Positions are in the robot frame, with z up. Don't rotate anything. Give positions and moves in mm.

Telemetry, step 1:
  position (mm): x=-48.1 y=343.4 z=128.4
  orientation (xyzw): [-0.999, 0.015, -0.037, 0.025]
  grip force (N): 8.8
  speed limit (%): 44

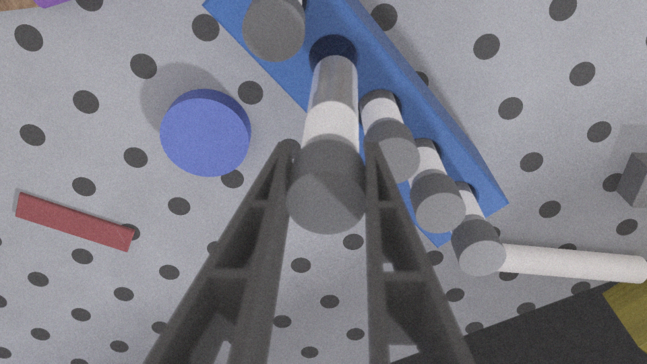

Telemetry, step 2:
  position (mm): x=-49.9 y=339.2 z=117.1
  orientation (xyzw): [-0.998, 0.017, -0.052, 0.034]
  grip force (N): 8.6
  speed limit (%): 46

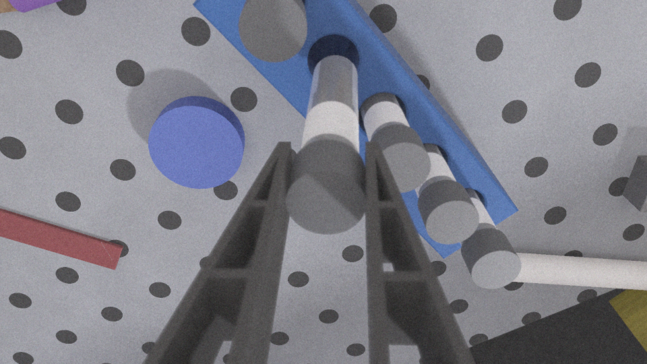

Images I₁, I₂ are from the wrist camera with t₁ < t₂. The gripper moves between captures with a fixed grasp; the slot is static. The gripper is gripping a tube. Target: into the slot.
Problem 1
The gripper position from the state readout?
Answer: x=-49.9 y=339.2 z=117.1
